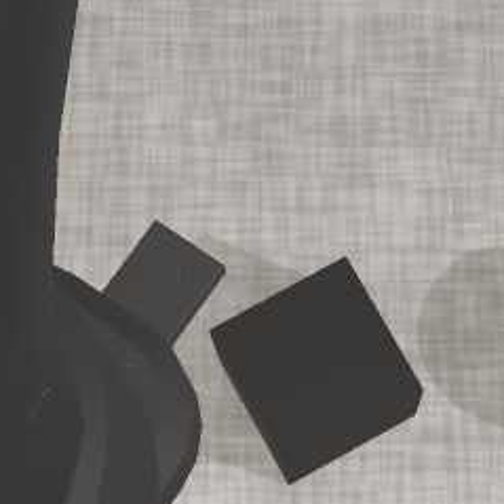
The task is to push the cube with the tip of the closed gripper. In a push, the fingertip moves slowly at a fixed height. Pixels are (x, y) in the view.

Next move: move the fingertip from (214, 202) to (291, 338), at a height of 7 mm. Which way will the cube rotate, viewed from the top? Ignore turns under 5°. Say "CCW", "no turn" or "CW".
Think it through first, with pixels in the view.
In the view, it goes mostly down.
The center of mass is at (316, 374). Projected to the push's height, it's at (316, 383).
The push's line passes through the center of mass.
Pushing down, through the center of mass, slides it with almost no turn.
Answer: no turn
